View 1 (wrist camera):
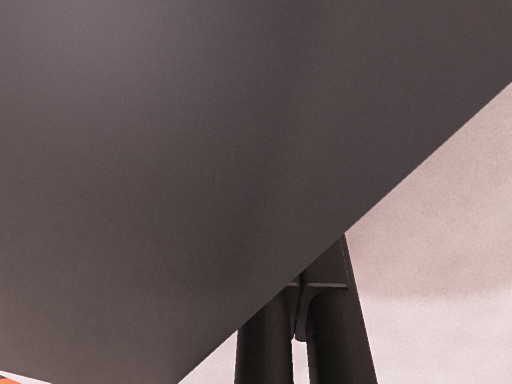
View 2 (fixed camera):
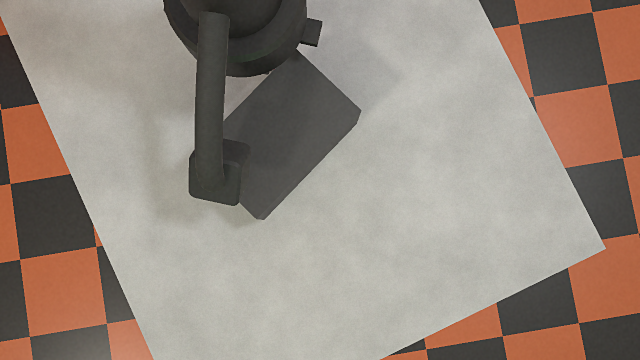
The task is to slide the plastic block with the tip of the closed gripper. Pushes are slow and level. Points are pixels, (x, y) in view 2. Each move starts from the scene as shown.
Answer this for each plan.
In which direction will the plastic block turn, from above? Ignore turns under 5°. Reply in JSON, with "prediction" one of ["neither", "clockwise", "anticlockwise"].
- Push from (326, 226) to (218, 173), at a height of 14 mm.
{"prediction": "clockwise"}
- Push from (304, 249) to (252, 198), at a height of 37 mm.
{"prediction": "clockwise"}
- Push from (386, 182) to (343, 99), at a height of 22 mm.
{"prediction": "anticlockwise"}
